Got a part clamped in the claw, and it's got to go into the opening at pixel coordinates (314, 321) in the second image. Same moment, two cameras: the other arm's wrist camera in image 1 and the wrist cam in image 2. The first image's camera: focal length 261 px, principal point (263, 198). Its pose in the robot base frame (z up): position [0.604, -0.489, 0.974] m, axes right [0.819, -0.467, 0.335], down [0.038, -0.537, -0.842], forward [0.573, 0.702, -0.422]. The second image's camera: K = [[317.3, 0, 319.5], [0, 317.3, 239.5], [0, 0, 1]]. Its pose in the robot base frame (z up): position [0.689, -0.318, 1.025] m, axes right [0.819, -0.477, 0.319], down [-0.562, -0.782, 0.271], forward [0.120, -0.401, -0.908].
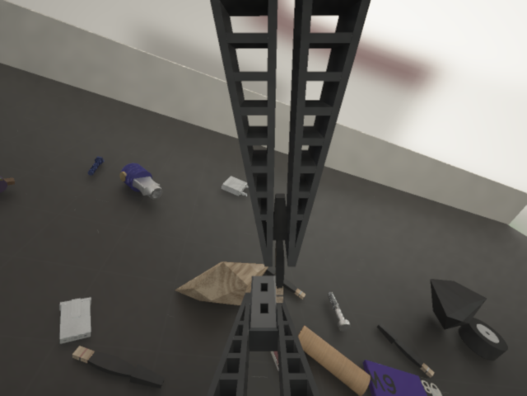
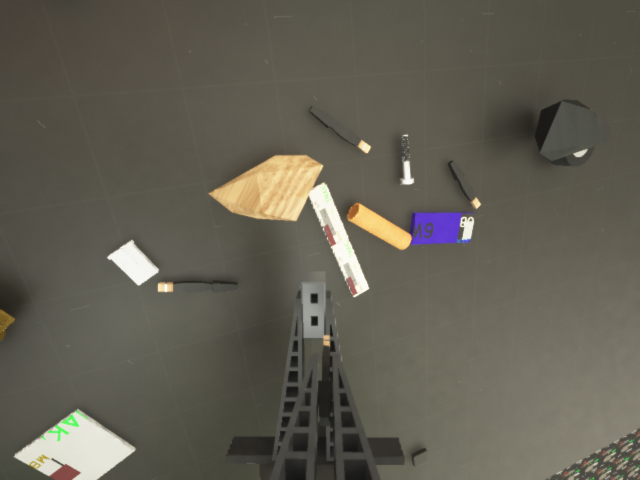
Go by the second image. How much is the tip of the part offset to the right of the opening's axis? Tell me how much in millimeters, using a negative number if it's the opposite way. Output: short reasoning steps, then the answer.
Tip at (326, 339), opening at (314, 321)
Gap along the axis ≈ 11.5 mm
Pushed straight in, it lands at (326, 327)
Its miss has a component of 12.4 px right
Scale that way ≈ 1.73 px/mm
Offset = 12.4 / 1.73 = 7.2 mm
Answer: 7.2
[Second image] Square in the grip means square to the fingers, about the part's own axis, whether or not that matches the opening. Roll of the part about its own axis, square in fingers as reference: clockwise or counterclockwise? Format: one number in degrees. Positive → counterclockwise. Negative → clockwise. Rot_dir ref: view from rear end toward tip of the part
0
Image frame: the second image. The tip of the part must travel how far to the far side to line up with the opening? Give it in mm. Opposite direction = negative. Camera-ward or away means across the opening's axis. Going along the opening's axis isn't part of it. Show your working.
The second image: tip at (326, 339), opening at (314, 321)
The first image: tip at (279, 298), opening at (264, 308)
Let g be the gap along the axis, d the offset away from the second image's camera, and s the offset to the right in the second image
s ≈ 7.1 mm
In the second image it looks 9.3 mm out along the axis: 0.51 g + 0.86 d - 0.03 s = 9.3
In the first image it looks 4.2 mm out along the axis: 0.66 g - 0.76 d - 0.02 s = 4.2
Solving: g = 11.5 mm, d = 4.3 mm
Answer: -4.3
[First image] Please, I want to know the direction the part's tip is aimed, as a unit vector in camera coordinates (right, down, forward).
[0.02, 0.90, 0.44]
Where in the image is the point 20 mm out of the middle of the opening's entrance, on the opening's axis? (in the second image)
(313, 341)
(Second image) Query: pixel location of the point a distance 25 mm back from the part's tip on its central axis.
(325, 370)
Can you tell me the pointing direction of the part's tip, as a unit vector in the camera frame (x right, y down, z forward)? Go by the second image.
[0.04, -0.28, 0.96]
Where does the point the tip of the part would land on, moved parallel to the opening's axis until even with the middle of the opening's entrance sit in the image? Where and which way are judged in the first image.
(278, 315)
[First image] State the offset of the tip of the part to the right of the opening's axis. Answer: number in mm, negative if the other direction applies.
7.2
